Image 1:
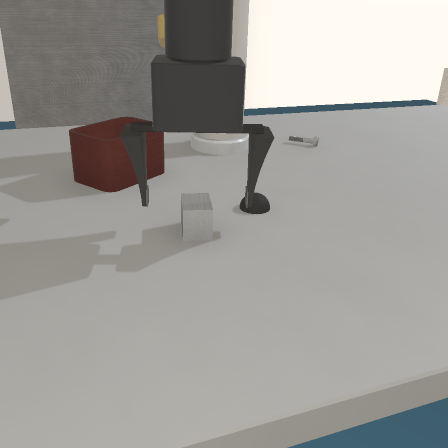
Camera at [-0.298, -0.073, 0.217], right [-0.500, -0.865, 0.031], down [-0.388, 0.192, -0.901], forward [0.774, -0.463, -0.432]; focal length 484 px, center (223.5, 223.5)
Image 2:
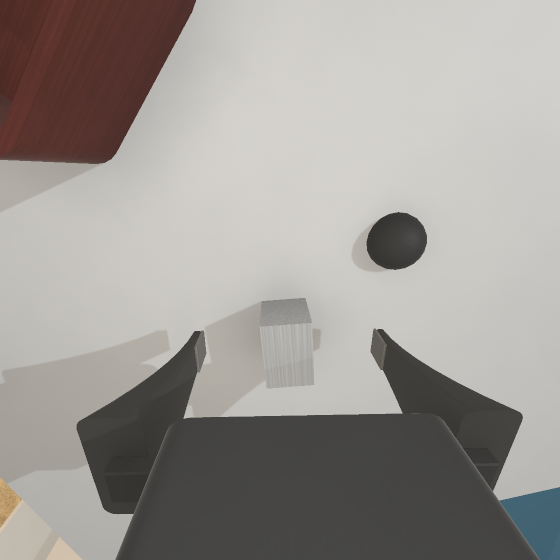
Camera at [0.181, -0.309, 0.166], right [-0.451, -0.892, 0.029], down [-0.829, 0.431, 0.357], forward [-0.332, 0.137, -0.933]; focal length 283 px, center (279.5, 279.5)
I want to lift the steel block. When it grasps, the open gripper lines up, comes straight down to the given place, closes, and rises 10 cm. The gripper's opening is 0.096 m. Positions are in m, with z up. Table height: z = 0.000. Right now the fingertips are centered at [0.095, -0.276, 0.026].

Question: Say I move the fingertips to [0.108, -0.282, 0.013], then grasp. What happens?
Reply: It's held firmly, and lifts cleanly.

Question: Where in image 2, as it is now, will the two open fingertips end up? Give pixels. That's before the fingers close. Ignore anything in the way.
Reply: [207, 308] and [366, 306]

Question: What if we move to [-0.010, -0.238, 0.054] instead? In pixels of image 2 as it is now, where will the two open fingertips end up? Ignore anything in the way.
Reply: [234, 518] and [387, 514]

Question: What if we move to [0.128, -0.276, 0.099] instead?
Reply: [91, 396] and [413, 390]

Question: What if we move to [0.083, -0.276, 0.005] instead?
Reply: [221, 337] and [367, 335]

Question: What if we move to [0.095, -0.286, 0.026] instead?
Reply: [220, 335] and [387, 333]
